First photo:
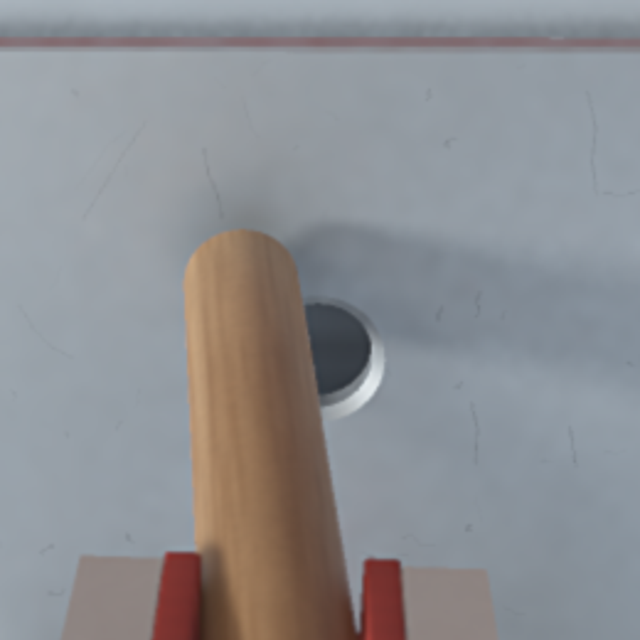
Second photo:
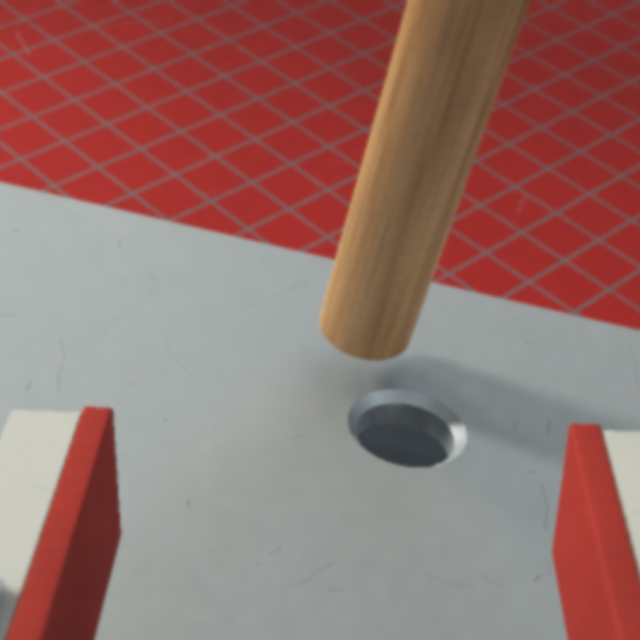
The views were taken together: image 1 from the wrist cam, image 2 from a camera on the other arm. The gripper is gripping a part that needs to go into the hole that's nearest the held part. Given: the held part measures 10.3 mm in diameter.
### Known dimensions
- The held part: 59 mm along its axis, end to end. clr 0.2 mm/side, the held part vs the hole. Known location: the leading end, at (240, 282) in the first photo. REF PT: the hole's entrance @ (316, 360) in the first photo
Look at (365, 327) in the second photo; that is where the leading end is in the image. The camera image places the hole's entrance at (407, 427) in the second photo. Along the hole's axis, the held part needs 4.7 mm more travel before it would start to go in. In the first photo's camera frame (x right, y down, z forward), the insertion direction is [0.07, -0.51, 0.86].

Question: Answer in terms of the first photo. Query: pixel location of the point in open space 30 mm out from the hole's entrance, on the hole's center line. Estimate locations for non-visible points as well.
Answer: (316, 507)
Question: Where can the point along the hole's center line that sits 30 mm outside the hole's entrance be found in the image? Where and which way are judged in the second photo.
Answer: (467, 178)
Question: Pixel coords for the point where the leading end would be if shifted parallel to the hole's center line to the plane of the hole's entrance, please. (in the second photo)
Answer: (358, 361)
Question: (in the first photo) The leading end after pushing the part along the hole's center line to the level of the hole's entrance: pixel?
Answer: (242, 264)
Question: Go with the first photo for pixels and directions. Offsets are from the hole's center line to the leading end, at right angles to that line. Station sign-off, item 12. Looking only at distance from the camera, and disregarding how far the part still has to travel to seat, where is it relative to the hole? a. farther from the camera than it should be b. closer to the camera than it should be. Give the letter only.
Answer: b
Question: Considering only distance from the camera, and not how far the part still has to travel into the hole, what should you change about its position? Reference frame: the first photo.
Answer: Move it farther from the camera
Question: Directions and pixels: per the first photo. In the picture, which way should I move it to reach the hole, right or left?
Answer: right
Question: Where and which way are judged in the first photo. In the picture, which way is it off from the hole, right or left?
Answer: left
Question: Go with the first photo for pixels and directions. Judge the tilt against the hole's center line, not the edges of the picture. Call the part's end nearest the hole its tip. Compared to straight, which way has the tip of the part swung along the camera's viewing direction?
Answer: Toward the camera
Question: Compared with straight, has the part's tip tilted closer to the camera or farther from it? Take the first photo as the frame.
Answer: Closer to the camera.
